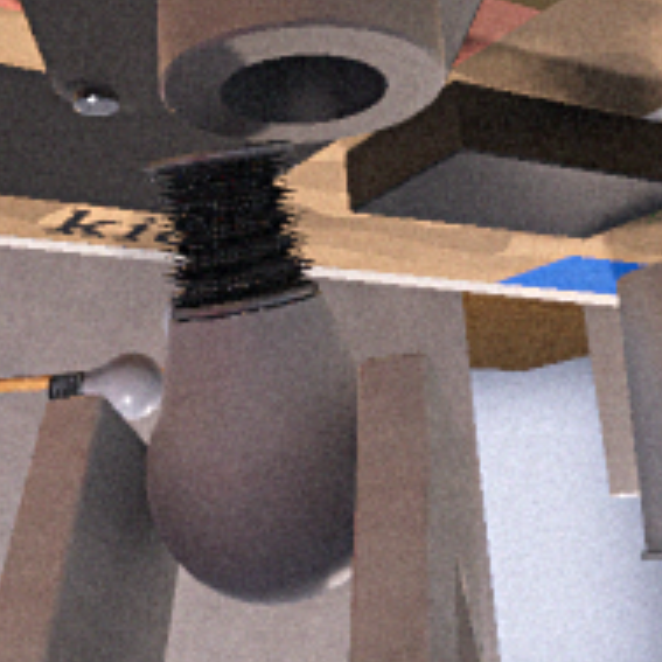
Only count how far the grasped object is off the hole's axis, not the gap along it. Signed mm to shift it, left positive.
-7.7 mm
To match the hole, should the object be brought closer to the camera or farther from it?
Closer
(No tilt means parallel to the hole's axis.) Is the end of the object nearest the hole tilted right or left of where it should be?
left
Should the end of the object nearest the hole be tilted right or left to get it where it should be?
right
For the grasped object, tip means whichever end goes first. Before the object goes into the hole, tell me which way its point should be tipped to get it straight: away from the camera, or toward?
Away
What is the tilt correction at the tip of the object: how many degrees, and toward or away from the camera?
19° away from the camera
